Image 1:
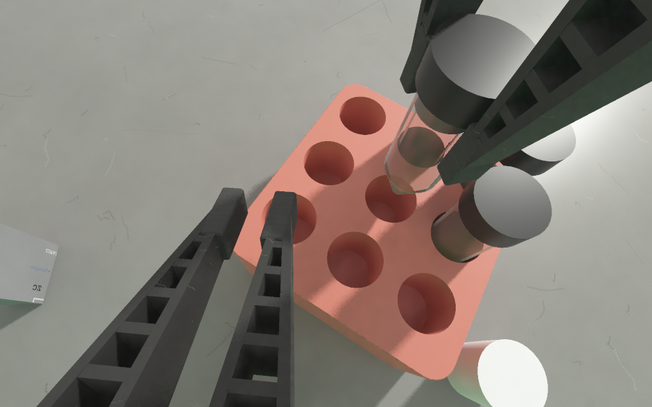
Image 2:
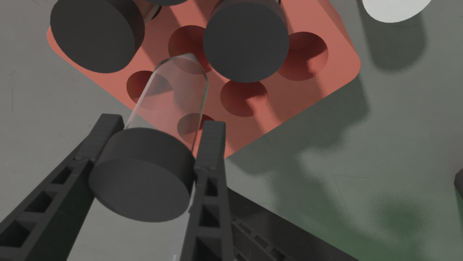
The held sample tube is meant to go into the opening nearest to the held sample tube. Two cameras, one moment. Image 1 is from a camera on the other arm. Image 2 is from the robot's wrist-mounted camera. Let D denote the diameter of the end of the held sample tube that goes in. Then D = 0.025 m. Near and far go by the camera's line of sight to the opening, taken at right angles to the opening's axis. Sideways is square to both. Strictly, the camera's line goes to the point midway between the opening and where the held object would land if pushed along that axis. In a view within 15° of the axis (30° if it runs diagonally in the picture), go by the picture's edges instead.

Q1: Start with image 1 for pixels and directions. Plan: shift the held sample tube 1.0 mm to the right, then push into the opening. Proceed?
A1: Not yet. That move goes the wrong way. Shift the held sample tube 1.0 mm to the left. Then push it straight in.

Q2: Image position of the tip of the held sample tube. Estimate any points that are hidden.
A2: (398,188)

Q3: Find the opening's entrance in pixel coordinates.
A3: (391,198)

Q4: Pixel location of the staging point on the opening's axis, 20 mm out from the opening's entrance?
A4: (402,181)

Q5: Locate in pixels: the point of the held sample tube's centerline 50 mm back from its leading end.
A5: (437,129)

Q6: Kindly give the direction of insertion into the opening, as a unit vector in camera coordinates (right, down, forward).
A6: [-0.07, 0.38, 0.92]

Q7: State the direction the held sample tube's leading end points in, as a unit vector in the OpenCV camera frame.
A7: [-0.07, 0.38, 0.92]

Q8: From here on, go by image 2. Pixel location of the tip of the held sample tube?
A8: (189,58)

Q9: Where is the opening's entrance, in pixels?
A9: (194,51)

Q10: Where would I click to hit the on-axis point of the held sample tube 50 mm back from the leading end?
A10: (165,123)

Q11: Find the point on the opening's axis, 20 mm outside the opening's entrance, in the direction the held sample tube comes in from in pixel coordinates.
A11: (187,71)

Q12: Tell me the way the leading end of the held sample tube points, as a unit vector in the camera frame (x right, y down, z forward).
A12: [0.09, -0.65, 0.75]

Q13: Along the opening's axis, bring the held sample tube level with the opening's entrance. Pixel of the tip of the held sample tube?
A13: (193,48)

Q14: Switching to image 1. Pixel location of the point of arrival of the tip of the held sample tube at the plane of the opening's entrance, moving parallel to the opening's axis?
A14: (392,196)
